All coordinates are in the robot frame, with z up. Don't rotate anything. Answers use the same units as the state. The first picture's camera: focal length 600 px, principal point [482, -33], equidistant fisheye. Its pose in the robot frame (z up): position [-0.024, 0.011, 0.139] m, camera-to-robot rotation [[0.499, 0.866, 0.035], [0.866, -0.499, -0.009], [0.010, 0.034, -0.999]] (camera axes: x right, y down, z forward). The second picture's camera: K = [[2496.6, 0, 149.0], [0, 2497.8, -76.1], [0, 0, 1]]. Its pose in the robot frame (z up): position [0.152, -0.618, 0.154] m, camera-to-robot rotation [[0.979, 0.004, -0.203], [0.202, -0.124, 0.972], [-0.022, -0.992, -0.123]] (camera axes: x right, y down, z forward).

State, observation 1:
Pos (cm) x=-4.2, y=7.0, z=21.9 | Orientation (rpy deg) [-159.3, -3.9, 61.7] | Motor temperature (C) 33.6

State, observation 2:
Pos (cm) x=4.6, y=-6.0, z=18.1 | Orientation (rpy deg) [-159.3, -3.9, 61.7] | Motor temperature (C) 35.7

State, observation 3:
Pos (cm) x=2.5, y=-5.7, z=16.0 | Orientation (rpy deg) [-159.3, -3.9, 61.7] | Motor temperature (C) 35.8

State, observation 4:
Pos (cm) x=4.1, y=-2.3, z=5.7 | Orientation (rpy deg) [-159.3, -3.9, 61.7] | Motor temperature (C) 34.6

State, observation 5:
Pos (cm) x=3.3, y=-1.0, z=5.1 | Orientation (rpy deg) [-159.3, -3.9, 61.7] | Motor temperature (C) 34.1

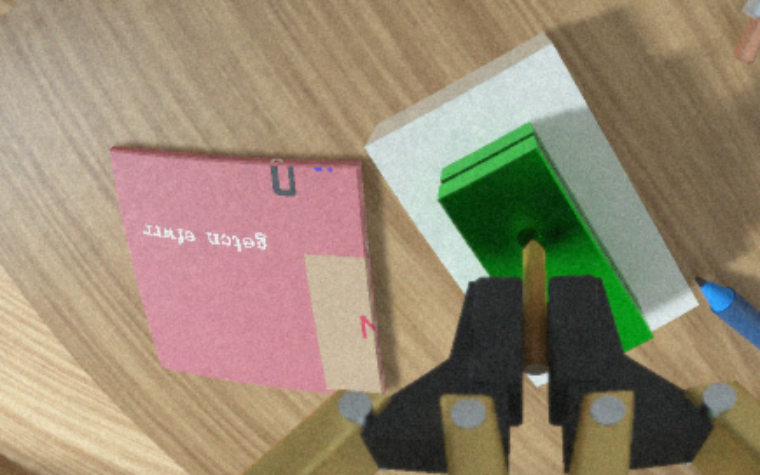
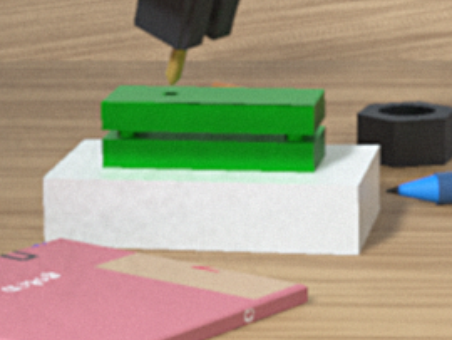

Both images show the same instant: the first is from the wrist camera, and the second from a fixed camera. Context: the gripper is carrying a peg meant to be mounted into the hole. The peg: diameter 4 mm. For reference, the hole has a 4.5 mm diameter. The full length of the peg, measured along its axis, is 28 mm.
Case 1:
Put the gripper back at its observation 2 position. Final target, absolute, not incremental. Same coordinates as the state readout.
x=4.6, y=-6.0, z=18.1
